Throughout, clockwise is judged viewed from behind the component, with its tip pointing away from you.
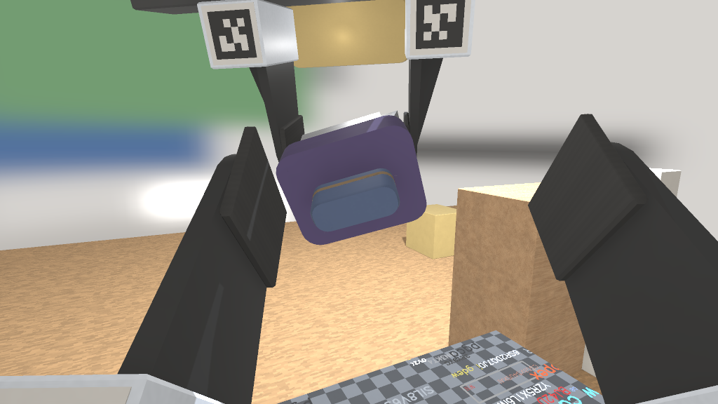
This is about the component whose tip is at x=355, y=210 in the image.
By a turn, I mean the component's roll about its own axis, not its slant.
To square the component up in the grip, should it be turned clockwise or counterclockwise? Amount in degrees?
13° counterclockwise
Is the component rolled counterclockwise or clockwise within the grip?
Clockwise
